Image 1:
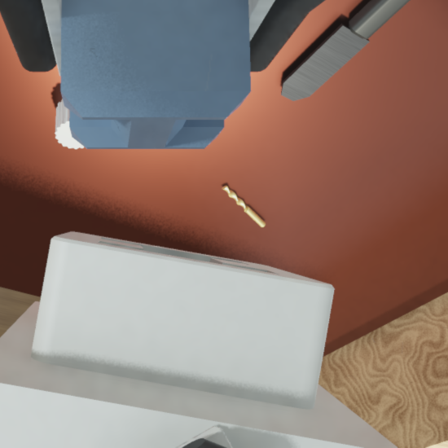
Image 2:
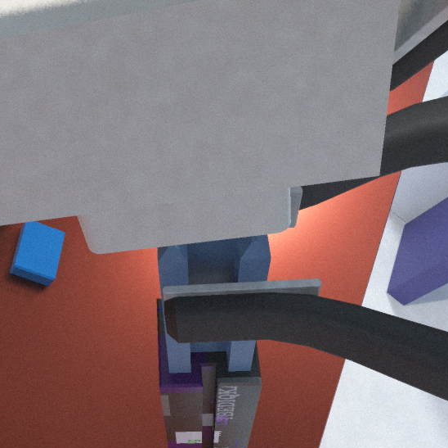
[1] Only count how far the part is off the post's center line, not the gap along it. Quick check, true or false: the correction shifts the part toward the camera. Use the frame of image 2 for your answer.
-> False

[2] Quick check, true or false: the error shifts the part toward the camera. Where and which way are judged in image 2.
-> True

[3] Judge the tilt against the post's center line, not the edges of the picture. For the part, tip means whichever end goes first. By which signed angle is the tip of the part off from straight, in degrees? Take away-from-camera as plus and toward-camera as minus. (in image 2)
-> -10°

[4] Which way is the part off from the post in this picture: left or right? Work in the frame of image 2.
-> left

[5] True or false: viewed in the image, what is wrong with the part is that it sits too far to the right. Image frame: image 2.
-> False

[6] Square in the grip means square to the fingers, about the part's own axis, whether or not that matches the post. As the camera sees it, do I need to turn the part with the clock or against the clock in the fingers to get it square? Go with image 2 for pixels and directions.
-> against

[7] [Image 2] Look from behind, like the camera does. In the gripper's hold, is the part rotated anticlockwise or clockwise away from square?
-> It's rotated clockwise by 2 degrees.

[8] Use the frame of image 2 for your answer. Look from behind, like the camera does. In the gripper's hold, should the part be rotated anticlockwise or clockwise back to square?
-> It should be rotated anticlockwise by 2 degrees.

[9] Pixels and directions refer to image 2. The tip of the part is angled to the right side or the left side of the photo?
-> It is angled to the right side.
